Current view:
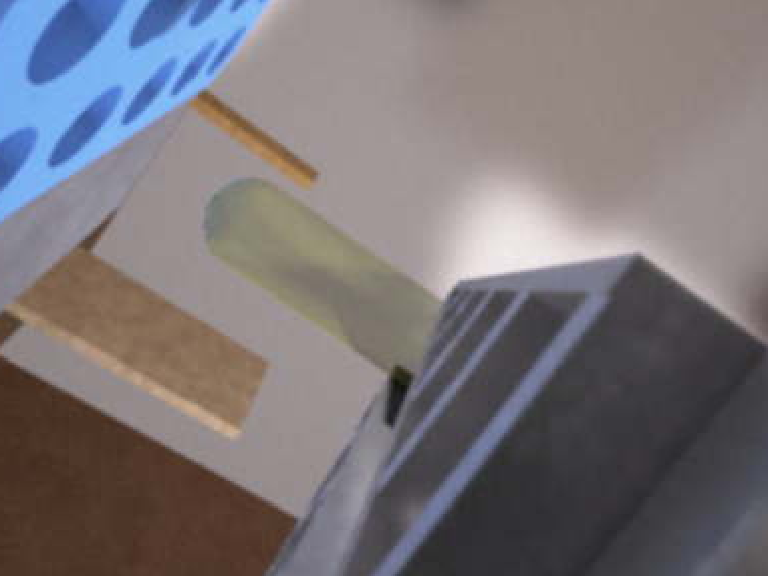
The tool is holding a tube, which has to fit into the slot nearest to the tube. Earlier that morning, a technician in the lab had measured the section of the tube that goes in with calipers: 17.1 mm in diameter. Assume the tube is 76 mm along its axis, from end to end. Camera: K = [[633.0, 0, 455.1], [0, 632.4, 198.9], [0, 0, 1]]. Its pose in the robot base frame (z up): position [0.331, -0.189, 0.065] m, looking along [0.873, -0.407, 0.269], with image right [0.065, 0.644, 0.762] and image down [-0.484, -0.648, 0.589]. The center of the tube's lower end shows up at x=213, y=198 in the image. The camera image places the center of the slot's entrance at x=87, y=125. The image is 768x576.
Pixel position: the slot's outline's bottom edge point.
x=51, y=167
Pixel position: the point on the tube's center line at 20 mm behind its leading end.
x=302, y=259
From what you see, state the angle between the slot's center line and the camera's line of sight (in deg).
78
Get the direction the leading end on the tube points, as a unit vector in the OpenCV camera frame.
[-0.81, -0.58, -0.10]
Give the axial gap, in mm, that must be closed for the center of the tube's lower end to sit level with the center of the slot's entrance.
24.8 mm
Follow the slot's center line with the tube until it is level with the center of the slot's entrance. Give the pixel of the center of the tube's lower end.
x=91, y=115
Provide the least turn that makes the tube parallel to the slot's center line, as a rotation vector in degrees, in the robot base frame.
[6, 8, 0]
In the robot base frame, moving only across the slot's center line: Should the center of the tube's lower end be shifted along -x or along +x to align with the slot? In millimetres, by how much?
1.1 mm +x
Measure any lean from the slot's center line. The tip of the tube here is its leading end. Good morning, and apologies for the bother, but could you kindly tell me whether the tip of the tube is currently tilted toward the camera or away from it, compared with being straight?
Away
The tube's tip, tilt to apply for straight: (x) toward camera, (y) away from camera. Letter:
x
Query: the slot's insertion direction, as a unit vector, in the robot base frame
[0.00, 0.00, -1.00]
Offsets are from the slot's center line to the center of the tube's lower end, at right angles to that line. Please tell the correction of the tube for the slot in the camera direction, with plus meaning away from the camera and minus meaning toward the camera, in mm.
+2.8 mm
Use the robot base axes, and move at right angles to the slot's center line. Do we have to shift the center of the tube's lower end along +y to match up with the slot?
No
